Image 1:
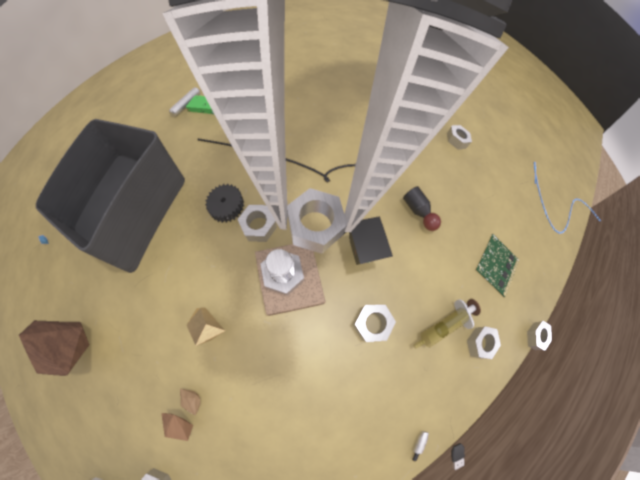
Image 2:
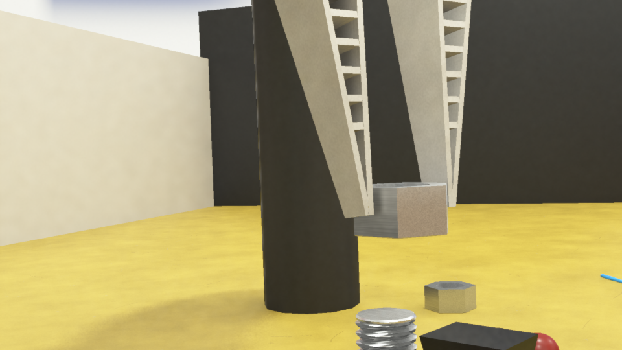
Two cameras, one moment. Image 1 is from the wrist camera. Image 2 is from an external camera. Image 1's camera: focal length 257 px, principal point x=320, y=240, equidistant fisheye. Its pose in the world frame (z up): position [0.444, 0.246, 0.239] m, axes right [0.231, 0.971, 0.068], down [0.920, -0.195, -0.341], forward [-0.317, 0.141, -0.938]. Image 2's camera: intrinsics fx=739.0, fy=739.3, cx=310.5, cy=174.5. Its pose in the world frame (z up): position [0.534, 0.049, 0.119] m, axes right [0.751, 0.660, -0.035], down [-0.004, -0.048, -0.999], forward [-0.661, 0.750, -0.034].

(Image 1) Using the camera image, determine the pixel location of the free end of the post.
x=278, y=261
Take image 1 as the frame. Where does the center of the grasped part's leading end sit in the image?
x=315, y=226
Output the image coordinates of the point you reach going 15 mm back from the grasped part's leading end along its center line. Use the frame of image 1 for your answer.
x=316, y=216
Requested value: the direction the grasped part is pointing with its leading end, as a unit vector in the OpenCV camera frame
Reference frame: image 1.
[-0.07, 0.34, 0.94]
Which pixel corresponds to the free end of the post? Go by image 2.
x=385, y=313
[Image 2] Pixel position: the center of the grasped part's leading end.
x=402, y=232
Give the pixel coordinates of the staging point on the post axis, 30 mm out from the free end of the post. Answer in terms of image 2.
x=382, y=220
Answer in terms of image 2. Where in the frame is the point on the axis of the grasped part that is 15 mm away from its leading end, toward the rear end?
x=401, y=190
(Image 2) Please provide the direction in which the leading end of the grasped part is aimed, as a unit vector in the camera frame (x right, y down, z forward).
[0.03, 1.00, 0.03]
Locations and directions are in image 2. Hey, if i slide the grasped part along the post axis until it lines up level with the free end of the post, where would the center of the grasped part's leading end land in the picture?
x=404, y=295
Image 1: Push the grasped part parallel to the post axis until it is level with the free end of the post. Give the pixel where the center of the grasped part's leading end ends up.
x=313, y=238
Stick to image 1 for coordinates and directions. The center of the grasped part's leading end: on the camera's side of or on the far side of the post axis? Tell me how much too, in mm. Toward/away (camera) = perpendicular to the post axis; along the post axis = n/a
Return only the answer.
far side, 15 mm
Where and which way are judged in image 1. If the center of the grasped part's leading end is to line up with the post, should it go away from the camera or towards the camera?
towards
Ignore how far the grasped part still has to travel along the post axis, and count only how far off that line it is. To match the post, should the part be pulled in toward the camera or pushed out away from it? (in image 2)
Pulled in
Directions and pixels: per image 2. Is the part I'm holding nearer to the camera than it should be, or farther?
It's farther than it should be.
